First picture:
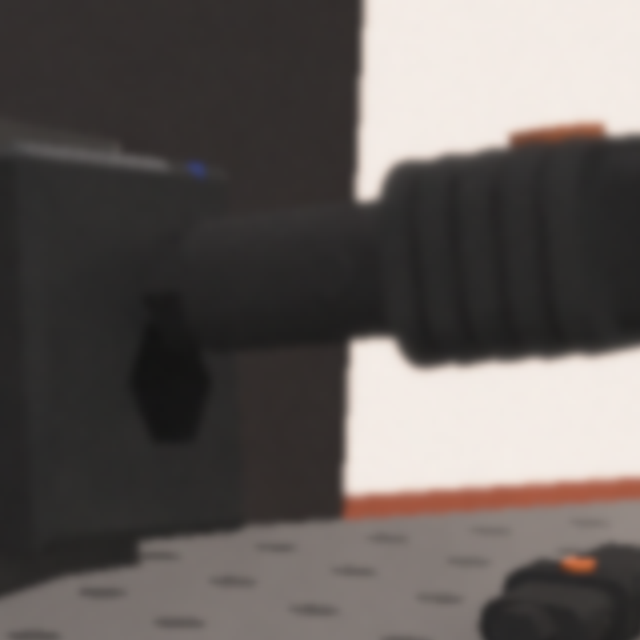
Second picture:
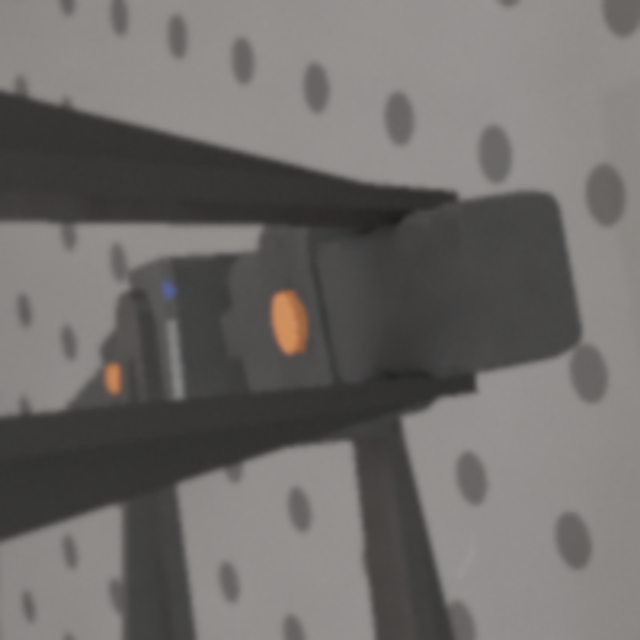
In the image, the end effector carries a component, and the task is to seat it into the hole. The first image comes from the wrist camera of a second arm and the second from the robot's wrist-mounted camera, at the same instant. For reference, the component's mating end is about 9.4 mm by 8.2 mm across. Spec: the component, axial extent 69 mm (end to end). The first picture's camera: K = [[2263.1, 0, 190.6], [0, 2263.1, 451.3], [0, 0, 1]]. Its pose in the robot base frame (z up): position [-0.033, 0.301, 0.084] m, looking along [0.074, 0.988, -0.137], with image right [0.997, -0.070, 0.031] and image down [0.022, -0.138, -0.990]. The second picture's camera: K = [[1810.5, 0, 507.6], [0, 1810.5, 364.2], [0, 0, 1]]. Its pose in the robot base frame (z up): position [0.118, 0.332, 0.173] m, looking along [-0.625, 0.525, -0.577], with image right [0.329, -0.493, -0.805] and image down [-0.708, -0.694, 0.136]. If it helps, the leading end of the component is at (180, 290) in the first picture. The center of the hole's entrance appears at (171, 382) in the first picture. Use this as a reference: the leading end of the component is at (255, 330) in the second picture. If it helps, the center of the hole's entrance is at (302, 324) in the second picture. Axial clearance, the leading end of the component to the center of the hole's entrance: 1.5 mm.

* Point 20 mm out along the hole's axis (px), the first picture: (410, 364)
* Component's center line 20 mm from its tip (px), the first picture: (419, 264)
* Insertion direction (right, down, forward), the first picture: [-0.80, 0.04, 0.60]
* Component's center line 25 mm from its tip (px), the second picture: (332, 315)
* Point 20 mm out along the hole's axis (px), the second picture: (365, 309)
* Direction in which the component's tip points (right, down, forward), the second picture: [-0.45, 0.05, 0.89]
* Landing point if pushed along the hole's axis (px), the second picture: (251, 331)
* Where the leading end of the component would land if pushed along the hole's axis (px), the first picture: (163, 292)

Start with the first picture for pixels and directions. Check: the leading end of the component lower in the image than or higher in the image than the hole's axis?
Higher

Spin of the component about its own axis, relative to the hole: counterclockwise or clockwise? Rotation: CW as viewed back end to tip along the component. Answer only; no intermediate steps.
Counterclockwise

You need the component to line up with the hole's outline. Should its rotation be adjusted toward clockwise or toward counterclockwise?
It should be adjusted toward clockwise.

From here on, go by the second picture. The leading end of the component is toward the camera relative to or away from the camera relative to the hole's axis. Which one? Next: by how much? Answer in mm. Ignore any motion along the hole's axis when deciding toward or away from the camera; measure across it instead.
Toward, 6.5 mm

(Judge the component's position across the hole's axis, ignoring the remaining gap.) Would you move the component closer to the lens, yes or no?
No

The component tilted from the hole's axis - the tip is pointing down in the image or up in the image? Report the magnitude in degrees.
Up, 1.0°
